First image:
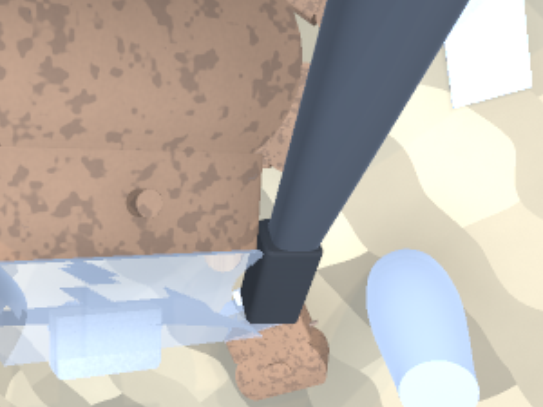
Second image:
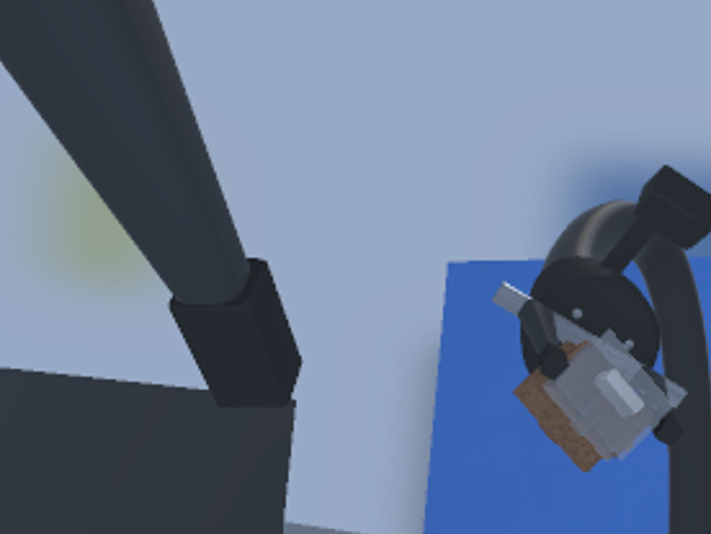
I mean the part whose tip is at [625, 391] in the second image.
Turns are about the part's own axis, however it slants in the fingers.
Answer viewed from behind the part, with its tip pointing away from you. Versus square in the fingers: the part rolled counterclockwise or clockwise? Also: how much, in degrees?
21.0 degrees counterclockwise
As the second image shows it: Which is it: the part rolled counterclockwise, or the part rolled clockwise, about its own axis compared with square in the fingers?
clockwise
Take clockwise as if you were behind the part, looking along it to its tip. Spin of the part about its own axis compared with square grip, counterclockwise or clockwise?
counterclockwise
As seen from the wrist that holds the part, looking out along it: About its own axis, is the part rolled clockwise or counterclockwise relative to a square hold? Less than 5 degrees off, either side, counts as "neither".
counterclockwise
